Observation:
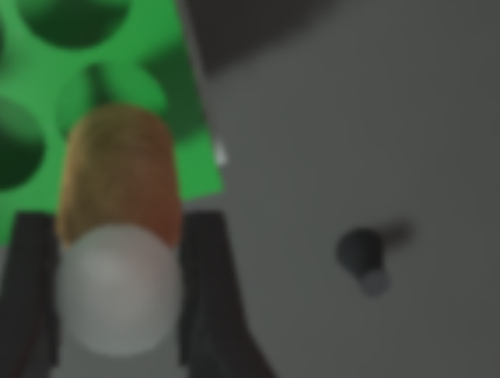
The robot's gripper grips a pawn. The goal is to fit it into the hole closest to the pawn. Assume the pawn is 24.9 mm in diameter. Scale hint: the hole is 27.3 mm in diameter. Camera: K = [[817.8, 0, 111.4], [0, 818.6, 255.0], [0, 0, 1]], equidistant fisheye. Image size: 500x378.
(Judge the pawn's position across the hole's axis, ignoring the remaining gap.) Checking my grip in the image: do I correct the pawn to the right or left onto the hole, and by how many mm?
Left, 2 mm
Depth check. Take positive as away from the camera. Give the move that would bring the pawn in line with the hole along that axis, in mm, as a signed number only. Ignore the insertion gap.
-4
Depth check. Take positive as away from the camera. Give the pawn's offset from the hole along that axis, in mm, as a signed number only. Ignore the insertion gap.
+4
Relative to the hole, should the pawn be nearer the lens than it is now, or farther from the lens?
Nearer
